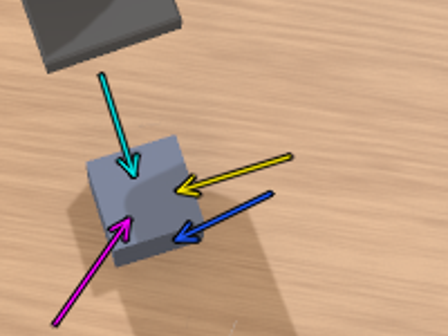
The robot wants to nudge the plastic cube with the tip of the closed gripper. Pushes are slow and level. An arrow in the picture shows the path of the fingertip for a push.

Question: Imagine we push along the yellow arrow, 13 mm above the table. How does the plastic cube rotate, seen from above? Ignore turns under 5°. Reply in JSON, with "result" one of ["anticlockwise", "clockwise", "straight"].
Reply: {"result": "straight"}
